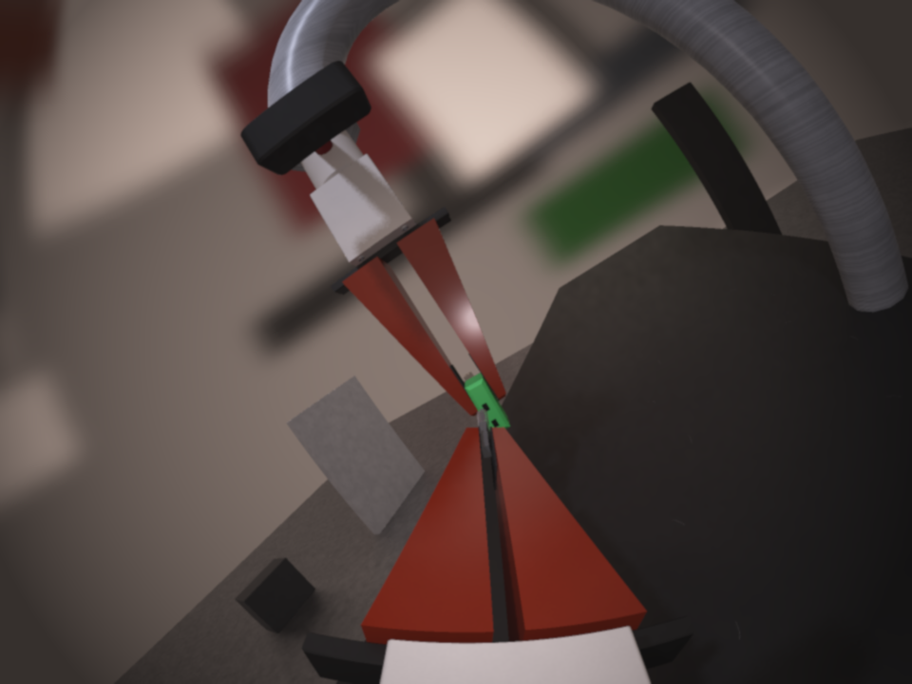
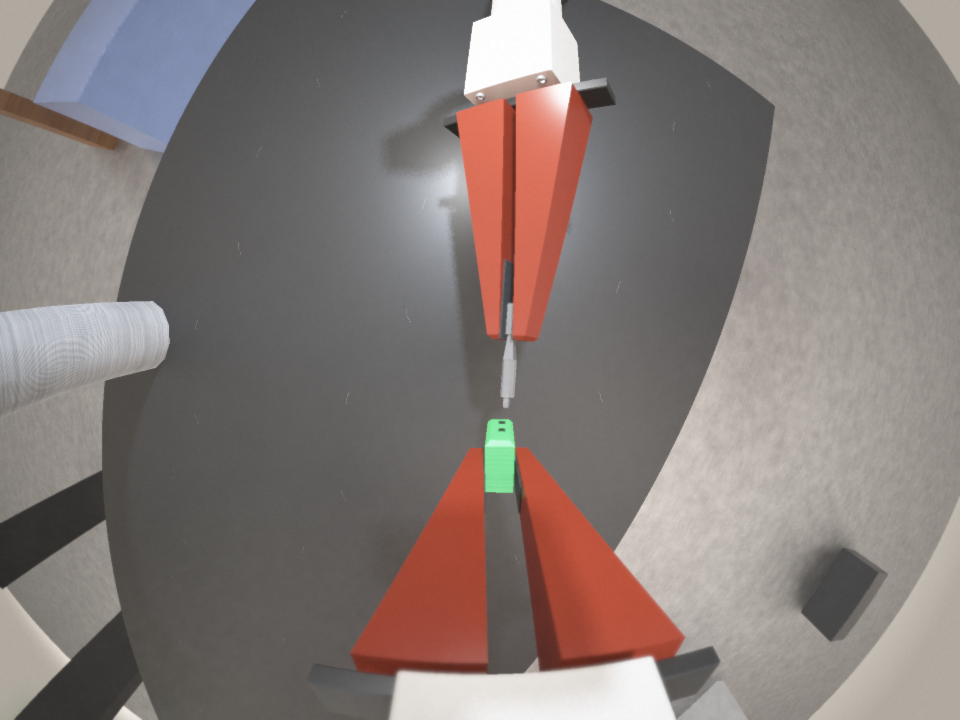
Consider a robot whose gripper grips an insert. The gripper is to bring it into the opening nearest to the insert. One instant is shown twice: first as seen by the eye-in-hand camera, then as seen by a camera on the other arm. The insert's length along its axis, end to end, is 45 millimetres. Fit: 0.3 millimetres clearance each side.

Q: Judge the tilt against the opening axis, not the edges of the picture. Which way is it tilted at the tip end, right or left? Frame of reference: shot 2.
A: left
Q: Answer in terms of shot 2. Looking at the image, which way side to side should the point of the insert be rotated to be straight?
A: Right
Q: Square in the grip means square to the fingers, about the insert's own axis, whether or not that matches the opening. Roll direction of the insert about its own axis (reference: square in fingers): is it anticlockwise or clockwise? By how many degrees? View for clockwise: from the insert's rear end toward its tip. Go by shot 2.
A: Unclear from this view: somewhere between 5° anticlockwise and 41° anticlockwise. I'd look again from closer, or from another side.
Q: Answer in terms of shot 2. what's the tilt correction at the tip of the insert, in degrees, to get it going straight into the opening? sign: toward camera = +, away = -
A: -7°
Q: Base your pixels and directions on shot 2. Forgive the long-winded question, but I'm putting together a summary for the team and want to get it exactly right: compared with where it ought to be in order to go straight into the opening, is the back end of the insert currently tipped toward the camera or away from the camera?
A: Away
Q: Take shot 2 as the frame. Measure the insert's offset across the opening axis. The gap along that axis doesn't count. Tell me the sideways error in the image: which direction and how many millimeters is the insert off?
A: Right, 1.7 mm
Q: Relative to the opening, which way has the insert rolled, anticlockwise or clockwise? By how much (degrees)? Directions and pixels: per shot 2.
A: Can't tell exactly from this view: probably between 35° clockwise and 1° anticlockwise. A closer look or another angle would help.
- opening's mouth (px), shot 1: [485, 407]
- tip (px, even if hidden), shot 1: [482, 411]
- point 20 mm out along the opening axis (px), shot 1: [487, 417]
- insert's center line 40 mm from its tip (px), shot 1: [485, 446]
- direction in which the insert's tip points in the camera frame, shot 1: [0.03, -0.25, 0.97]
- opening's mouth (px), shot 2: [501, 429]
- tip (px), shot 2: [506, 407]
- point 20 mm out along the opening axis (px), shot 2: [502, 386]
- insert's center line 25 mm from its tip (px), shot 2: [510, 350]
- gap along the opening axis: 11.0 mm
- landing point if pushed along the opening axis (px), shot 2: [505, 431]
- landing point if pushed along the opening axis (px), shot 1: [481, 406]
